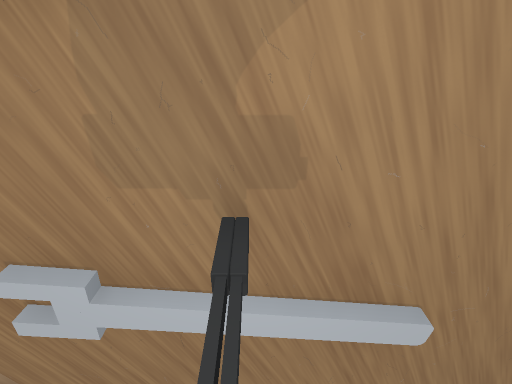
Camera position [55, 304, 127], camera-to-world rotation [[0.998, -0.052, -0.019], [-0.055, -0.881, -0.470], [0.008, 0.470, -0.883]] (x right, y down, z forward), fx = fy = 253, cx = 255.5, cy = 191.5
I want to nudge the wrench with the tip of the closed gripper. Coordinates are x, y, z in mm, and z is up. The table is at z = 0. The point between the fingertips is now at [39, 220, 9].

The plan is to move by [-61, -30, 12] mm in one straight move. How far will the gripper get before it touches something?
All the way

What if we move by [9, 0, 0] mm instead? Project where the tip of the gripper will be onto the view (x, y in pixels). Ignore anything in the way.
[250, 225]

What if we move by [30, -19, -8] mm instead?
[286, 241]

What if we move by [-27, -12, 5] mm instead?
[190, 249]

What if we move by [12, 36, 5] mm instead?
[253, 171]
